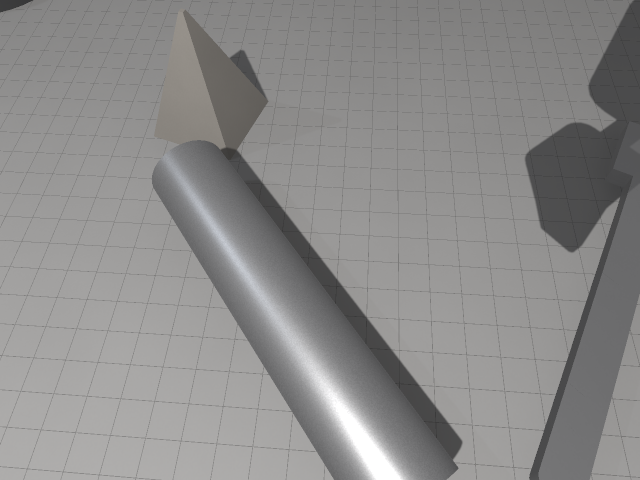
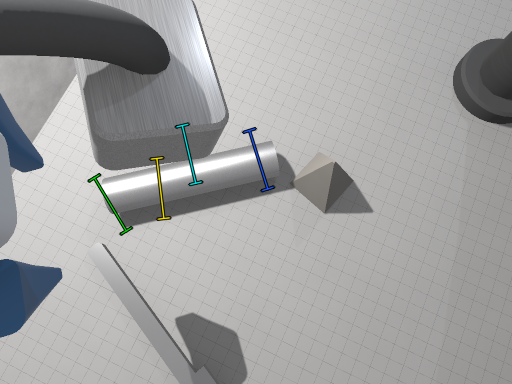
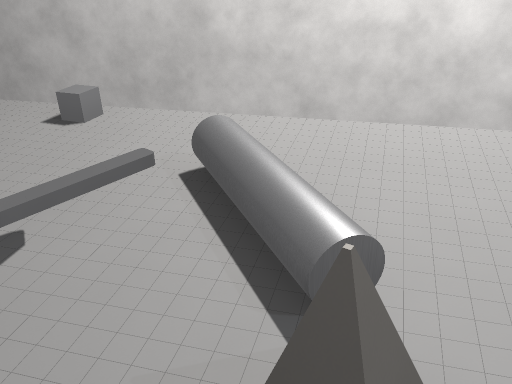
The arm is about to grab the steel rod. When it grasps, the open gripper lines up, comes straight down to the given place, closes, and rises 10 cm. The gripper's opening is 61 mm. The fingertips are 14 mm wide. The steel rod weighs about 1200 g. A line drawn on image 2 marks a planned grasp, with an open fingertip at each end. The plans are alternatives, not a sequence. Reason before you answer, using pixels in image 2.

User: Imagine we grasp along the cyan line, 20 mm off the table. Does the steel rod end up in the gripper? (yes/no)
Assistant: Open fingertips: [182, 125] and [195, 183]
Way in: a finger hits the steel rod at [198, 178].
Answer: no

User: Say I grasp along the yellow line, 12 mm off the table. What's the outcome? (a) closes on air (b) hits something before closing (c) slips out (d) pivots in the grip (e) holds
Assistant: Open fingertips: [156, 158] and [163, 218]
Way in: clear.
The fingers overlap it by 23 mm from their tips.
Width at the pads: 35 mm
Once gripped, the pads press on it about 5° from head-on.
Weight: about 1200 g
Center of mass: [193, 177], 33 mm horizontally from the middle of where it's gripped
That's more twist than the pads can resist.
Answer: d
